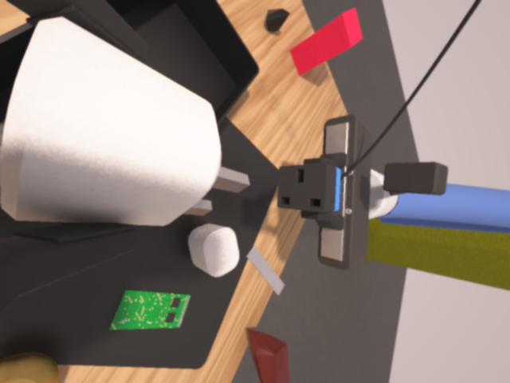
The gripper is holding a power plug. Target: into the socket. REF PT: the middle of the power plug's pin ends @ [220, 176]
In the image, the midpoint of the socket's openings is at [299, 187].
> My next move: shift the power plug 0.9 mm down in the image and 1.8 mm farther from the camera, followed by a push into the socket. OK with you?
No. Tilt the power plug's rear end 7° down in the image, pivoting on its tip. Turn it 28° clockwise, as seen from its rear end. Then make that move, and slide it straight in.
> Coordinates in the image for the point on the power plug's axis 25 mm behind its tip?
[157, 159]
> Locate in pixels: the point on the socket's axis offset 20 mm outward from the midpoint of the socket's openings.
[282, 185]
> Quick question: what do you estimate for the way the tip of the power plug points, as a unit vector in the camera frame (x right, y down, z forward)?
[0.67, 0.16, 0.72]
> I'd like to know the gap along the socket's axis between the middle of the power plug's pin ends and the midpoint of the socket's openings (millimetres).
66.9
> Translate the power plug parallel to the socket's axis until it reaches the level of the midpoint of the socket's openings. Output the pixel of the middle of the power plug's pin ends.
[302, 186]
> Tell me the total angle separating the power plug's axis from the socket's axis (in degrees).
7
